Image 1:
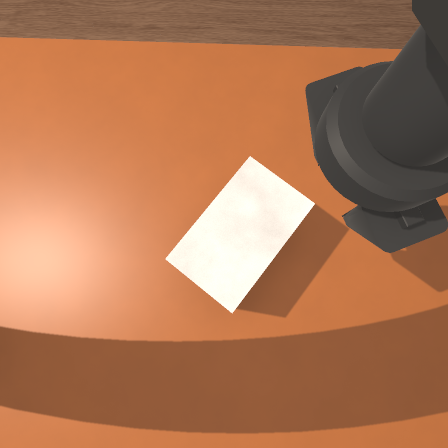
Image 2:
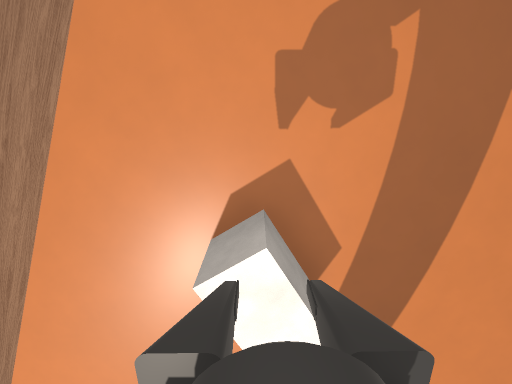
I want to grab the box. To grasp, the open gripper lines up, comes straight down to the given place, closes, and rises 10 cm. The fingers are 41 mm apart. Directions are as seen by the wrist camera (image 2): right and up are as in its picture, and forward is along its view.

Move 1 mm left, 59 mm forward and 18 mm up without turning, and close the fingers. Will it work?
No.

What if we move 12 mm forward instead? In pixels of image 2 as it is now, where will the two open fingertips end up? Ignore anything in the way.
(240, 279) and (302, 279)

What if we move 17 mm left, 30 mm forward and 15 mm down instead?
(218, 291) and (275, 290)

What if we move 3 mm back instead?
(238, 288) and (307, 287)

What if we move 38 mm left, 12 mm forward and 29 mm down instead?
(181, 323) and (244, 322)
